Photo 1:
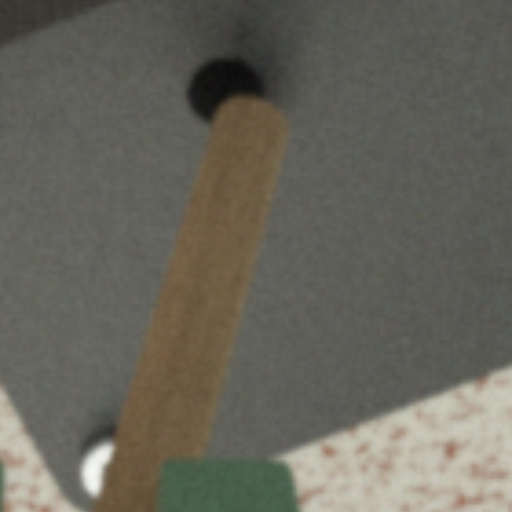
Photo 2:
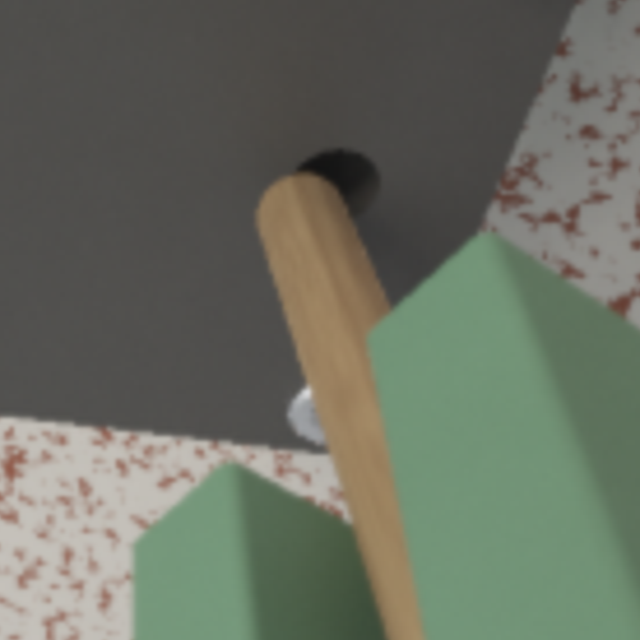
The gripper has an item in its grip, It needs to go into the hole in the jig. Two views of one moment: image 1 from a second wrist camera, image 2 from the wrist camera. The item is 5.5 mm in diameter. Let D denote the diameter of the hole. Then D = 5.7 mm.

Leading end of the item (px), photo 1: [253, 122]
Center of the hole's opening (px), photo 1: [225, 92]
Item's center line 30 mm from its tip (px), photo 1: [152, 471]
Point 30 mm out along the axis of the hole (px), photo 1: [254, 372]
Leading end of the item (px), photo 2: [300, 214]
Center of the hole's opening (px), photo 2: [334, 186]
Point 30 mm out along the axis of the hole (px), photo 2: [400, 538]
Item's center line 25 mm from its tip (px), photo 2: [363, 380]
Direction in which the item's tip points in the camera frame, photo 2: [-0.04, -0.48, 0.88]
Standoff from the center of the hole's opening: 2 mm
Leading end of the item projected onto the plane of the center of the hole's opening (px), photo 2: [297, 197]
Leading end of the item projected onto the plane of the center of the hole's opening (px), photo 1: [251, 109]
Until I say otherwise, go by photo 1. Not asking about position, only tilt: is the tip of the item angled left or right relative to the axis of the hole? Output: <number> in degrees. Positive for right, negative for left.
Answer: 16
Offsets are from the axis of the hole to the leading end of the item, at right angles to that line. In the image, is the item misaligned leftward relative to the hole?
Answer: No
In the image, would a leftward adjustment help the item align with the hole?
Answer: Yes
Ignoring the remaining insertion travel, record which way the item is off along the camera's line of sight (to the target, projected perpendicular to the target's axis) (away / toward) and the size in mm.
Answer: Away, 2 mm
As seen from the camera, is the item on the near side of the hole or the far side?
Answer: far
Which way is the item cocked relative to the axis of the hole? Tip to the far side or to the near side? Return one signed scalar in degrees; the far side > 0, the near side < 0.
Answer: -8
